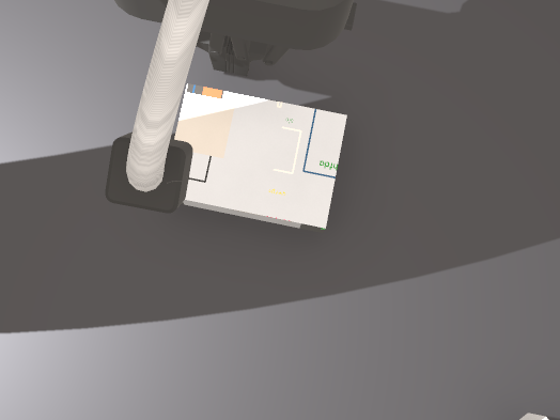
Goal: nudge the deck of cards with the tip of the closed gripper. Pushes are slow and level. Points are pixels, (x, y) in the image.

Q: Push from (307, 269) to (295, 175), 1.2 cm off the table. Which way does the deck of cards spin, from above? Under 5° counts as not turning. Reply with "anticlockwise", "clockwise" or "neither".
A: anticlockwise
